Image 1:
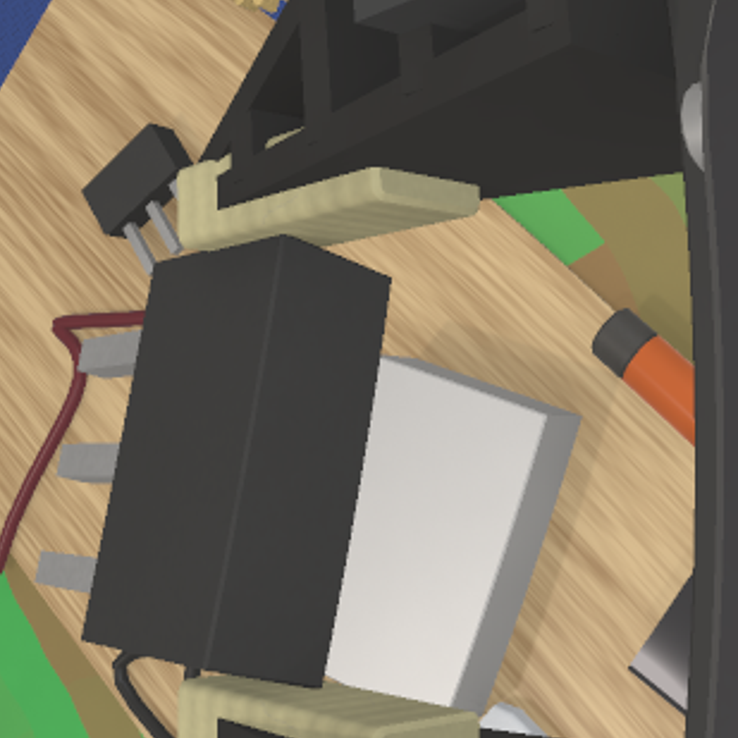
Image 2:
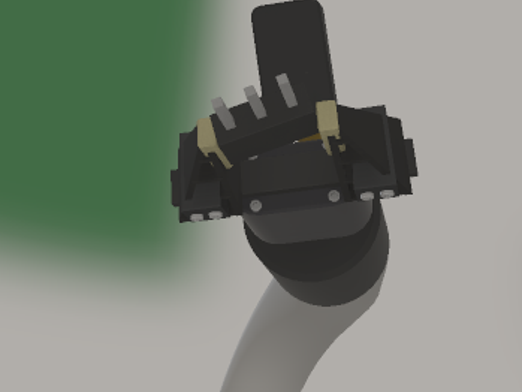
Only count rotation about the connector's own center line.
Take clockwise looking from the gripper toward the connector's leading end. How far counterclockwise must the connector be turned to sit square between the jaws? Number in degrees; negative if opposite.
13
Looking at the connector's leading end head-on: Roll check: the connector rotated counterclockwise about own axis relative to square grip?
Yes
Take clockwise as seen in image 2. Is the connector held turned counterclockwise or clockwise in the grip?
Counterclockwise
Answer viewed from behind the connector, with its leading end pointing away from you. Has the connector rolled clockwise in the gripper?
Yes
